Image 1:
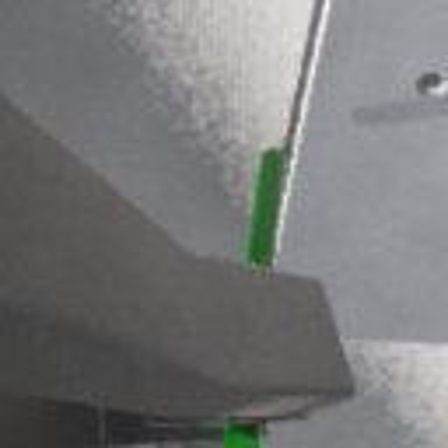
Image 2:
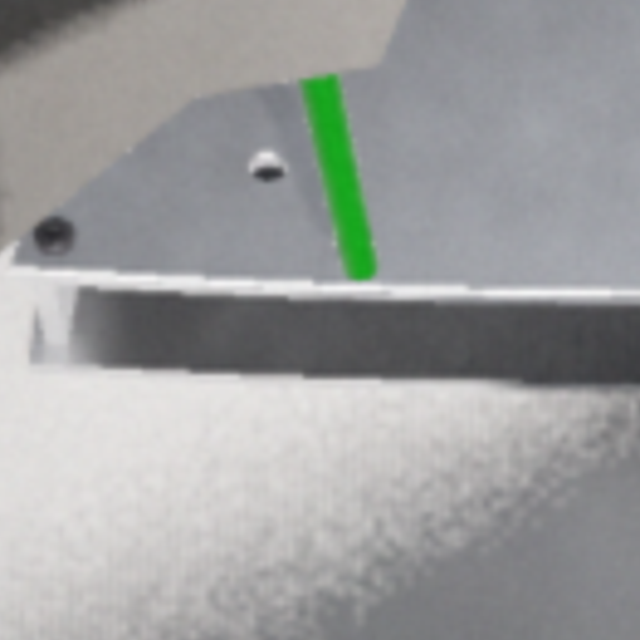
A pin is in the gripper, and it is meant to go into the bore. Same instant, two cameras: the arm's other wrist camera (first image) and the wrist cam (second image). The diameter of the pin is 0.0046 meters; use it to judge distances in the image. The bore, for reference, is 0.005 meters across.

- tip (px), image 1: (273, 159)
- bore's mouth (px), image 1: (431, 84)
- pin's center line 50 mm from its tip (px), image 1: (248, 362)
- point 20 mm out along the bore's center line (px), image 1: (441, 162)
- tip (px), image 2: (360, 266)
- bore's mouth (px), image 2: (268, 167)
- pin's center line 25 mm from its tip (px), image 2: (328, 123)
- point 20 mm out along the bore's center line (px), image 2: (265, 52)
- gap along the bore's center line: 8.9 mm
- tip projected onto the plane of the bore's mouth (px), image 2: (360, 315)
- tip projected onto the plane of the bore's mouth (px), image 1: (274, 124)
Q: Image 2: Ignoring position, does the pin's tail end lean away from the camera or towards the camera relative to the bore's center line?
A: towards
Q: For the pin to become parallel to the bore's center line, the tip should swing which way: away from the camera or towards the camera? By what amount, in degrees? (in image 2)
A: towards, 4.2°
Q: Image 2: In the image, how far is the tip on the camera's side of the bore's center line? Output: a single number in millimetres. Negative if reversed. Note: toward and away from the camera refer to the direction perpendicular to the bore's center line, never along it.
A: +25.9
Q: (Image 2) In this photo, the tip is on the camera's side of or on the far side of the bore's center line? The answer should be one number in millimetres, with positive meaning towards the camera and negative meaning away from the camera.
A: +25.9
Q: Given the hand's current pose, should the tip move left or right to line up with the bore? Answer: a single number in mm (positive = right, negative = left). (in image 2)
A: -11.8
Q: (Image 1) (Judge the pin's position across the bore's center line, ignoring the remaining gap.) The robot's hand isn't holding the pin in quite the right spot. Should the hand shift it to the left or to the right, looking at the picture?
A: It should shift it to the right.
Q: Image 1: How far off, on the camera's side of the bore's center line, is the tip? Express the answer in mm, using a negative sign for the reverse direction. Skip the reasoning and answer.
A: -7.0
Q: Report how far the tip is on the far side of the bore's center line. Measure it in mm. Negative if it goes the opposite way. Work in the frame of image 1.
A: +7.0
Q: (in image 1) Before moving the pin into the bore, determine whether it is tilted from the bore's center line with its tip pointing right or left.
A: right
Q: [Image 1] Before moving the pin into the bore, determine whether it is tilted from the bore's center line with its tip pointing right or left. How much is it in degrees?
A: right, 2.5°
